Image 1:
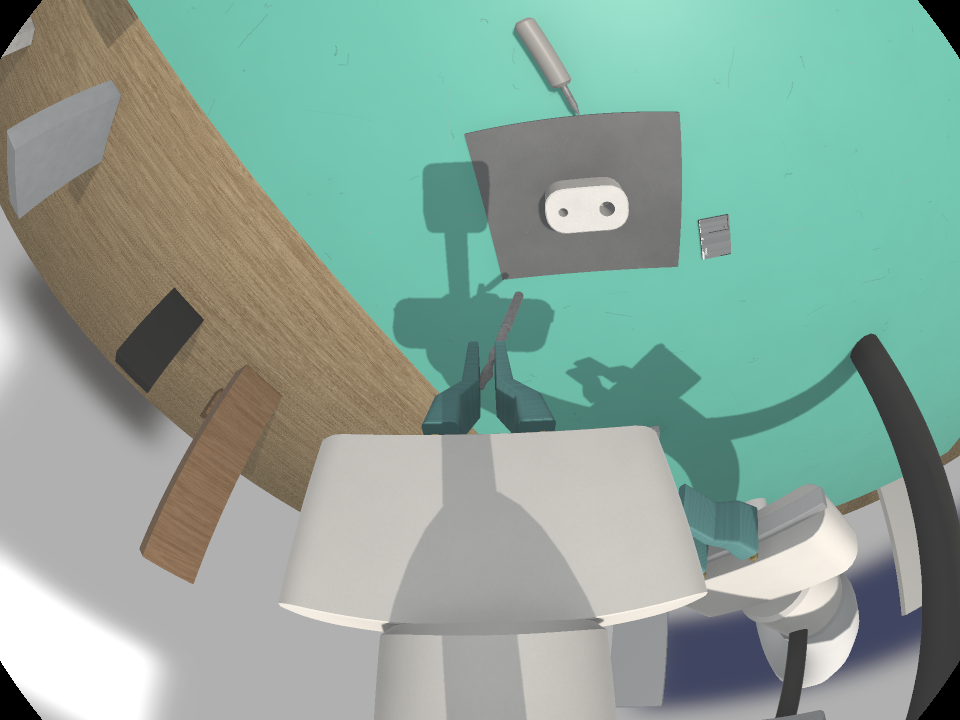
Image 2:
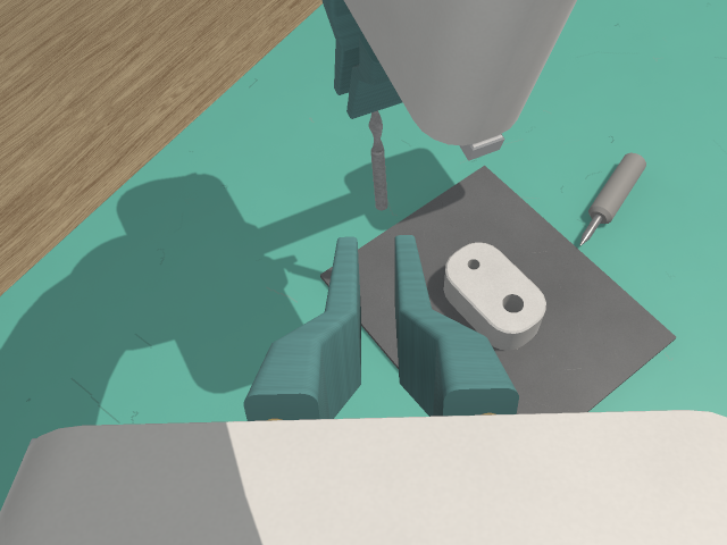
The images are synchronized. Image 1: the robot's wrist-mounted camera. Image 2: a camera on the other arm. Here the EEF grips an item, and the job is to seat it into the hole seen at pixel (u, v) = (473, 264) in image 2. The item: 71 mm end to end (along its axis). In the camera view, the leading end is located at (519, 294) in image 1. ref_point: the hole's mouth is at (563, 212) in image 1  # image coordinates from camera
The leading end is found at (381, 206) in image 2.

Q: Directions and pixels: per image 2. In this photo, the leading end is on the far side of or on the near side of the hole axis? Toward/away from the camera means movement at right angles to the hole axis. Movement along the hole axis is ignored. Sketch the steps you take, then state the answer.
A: Image 2: leading end at (381, 206), hole at (473, 264)
Image 1: leading end at (519, 294), hole at (563, 212)
Let g be the gap along the axis, d the offset away from image 2's camera, and s the offset to the right in image 2
s ≈ -42.0 mm
In image 2 it looks 18.3 mm out along the axis: 0.52 g + 0.85 d + 0.11 s = 18.3
In image 1 it looks 43.5 mm out along the axis: 0.37 g - 0.6 d - 0.71 s = 43.5
Solving: g = 40.5 mm, d = 2.2 mm
Final answer: Far side

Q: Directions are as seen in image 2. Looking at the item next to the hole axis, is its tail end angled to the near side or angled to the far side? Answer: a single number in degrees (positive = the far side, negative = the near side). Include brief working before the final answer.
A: Leading end at (381, 206)
30 mm back along its center line: (377, 153)
If it were straight, that would be at (379, 161)
The difference has a component of 8.4 px to the far side
At about 2.01 px/mm, that's 8.4 / 2.01 = 4.2 mm
Its tail end leans asin(4.2 / 30) = 8° that way, so its leading end points to the near side
Final answer: +8

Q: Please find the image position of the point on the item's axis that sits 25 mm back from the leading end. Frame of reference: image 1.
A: (508, 320)

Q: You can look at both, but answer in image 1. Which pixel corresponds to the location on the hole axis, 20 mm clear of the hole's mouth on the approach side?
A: (564, 225)

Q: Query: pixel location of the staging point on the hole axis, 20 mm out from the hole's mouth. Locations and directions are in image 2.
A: (477, 241)

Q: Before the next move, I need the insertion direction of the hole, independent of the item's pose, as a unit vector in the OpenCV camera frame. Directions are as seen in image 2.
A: [0.06, 0.50, 0.86]

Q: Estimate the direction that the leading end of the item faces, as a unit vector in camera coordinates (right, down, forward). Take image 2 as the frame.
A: [0.08, 0.62, 0.78]

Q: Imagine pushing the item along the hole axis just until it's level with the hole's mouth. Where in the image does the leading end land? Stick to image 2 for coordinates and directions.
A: (384, 256)

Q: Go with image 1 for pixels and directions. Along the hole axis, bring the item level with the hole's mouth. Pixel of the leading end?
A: (523, 259)

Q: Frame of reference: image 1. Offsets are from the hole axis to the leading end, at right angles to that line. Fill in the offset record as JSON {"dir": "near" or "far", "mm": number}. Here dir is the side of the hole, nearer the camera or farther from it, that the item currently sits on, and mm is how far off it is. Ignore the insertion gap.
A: {"dir": "far", "mm": 34.6}

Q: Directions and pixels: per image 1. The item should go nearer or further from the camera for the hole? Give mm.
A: Nearer, 34.6 mm.
